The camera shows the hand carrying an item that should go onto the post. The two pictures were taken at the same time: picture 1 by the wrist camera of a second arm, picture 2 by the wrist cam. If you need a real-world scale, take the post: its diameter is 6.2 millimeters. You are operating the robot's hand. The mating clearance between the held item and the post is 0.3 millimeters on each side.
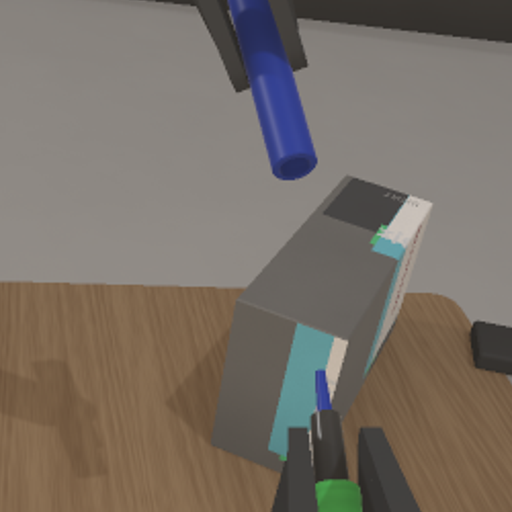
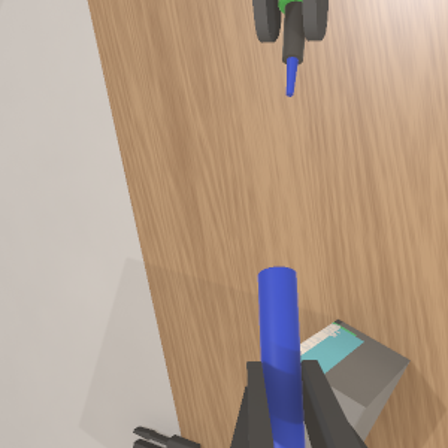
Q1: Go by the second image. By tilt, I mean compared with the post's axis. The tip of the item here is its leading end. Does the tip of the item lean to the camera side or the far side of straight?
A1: It leans to the far side, by 10.9°.

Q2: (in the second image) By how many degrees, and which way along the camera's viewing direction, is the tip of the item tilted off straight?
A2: 10.9° away from the camera

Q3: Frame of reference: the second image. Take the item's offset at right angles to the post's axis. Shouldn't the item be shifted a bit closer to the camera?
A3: No
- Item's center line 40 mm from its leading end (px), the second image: (283, 430)
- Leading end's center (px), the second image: (277, 273)
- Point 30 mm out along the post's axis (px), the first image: (306, 244)
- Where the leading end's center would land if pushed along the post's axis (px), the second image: (291, 89)
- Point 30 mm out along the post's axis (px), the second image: (281, 207)
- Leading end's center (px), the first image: (295, 167)
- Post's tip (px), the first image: (320, 371)
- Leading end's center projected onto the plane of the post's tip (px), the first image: (315, 364)
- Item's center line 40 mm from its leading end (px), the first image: (254, 17)
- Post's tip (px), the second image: (289, 95)

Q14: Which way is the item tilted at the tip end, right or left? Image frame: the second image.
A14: Left

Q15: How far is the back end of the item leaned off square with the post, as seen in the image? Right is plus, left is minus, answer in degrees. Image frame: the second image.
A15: 6.3°
